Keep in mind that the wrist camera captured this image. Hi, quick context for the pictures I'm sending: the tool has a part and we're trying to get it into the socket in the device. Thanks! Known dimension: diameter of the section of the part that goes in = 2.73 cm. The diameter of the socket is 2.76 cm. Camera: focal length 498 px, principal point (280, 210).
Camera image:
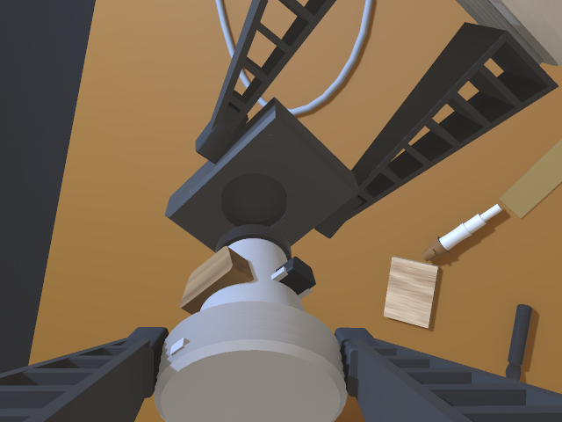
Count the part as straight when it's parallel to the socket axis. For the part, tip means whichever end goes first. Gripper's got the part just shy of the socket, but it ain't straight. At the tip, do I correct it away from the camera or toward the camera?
Away
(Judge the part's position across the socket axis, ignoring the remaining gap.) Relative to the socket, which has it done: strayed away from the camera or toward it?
away
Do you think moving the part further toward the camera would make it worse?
No
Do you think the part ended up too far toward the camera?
No
